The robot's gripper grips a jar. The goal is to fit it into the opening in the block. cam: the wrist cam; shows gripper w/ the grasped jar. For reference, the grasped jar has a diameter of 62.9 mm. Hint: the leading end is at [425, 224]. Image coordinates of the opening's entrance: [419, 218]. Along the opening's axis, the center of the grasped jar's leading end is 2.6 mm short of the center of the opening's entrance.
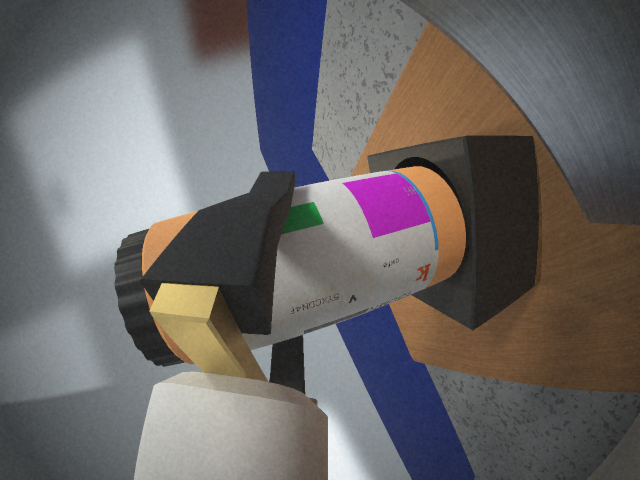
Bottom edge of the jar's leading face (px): [438, 276]
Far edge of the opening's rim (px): [390, 227]
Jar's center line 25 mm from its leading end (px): [387, 235]
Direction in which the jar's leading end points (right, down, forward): [0.93, -0.25, 0.28]
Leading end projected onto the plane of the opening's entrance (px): [429, 223]
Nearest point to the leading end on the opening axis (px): [416, 219]
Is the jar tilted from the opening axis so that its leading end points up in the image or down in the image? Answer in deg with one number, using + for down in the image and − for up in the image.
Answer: 0.0
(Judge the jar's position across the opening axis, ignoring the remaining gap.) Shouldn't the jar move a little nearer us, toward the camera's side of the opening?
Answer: No
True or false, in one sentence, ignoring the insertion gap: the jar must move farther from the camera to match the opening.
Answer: True, it must move farther from the camera.
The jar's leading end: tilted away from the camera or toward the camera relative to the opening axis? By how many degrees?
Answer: 0.0 degrees
